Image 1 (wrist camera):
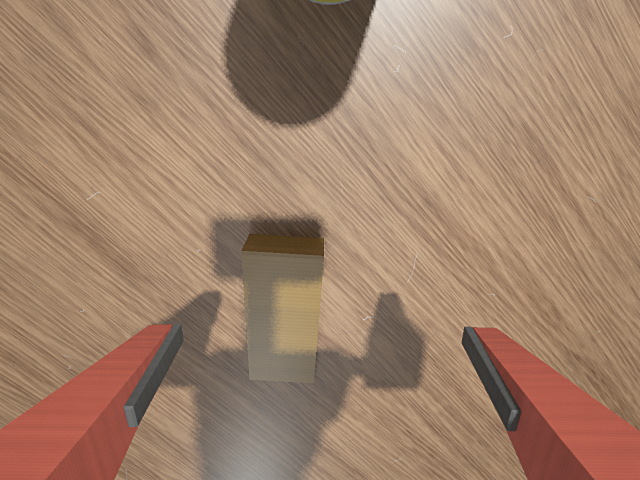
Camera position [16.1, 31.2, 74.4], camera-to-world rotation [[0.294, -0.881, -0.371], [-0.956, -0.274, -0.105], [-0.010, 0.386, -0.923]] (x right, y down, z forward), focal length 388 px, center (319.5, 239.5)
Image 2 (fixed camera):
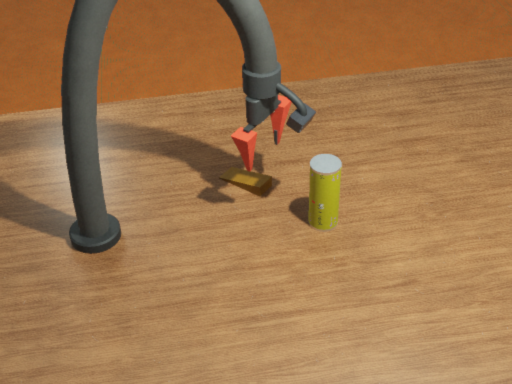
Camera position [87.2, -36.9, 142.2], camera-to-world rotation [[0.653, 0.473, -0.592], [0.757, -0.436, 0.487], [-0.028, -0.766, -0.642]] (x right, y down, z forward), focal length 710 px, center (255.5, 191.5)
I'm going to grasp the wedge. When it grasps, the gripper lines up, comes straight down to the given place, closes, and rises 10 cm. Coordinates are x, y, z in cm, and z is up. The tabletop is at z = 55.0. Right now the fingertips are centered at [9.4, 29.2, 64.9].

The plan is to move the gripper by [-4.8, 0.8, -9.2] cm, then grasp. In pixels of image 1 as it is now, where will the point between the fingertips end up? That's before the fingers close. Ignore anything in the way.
[282, 298]

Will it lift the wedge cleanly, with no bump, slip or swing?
Yes
